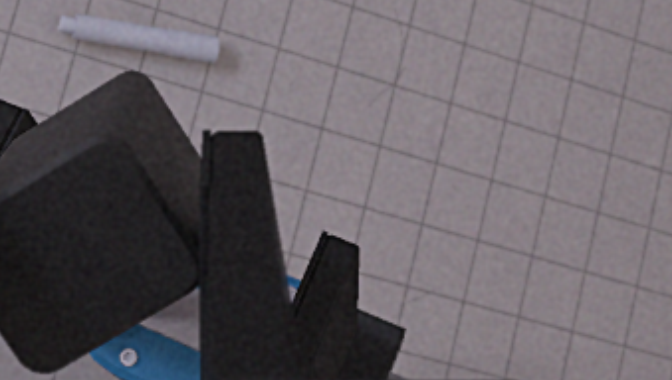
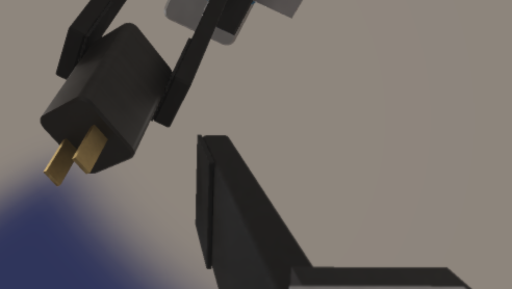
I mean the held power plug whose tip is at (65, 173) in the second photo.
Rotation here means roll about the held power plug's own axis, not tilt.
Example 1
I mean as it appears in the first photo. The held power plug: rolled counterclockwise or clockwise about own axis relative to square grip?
Counterclockwise
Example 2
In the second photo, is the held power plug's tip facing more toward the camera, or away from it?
Toward
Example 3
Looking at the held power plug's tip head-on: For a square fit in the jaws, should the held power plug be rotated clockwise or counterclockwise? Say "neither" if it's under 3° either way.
Counterclockwise
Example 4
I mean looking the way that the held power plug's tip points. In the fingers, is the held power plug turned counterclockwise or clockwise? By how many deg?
Counterclockwise, 32°
